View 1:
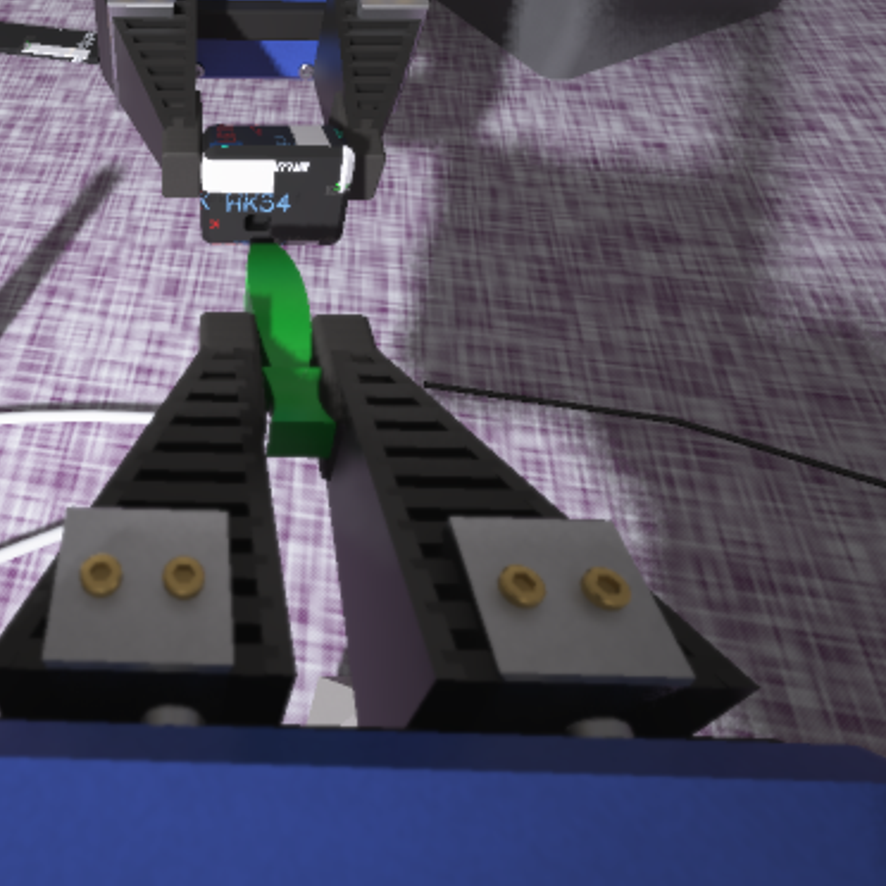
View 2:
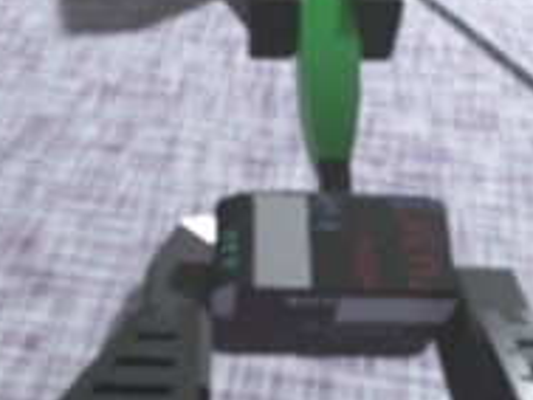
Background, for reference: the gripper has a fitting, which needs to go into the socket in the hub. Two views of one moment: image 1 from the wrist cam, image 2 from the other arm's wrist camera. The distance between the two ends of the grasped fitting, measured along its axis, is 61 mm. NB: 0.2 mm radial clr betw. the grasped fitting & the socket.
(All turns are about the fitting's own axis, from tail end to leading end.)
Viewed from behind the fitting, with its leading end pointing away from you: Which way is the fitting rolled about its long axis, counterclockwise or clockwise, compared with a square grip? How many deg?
0°
